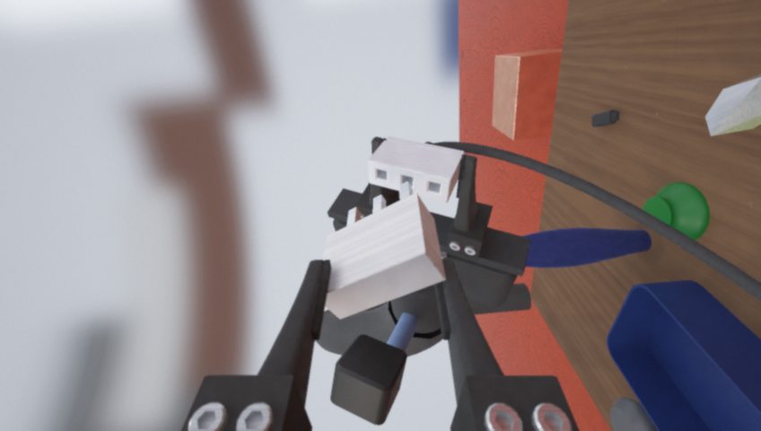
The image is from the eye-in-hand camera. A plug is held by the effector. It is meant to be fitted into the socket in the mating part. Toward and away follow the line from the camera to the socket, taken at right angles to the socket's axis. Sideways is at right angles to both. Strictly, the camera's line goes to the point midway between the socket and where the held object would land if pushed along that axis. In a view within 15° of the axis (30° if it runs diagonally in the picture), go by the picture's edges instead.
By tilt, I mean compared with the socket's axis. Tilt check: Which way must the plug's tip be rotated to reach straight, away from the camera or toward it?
The tip must be rotated 16° toward the camera.
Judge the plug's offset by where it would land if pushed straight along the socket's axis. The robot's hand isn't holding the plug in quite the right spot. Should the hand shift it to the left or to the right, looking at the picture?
It should shift it to the right.
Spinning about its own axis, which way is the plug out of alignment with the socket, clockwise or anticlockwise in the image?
It's out anticlockwise.
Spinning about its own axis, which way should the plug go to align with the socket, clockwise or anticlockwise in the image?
It should go clockwise.
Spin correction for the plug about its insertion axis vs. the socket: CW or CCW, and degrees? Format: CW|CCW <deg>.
CW 31
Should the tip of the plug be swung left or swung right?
It should be swung right.
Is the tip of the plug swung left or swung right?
It's swung left.
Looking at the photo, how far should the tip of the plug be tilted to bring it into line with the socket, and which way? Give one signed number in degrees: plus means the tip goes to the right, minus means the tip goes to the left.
19°
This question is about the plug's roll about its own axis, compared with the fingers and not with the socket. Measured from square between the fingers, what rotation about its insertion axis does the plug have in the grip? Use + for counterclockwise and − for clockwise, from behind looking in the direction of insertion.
31°
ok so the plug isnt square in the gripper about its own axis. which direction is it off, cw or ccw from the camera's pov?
ccw
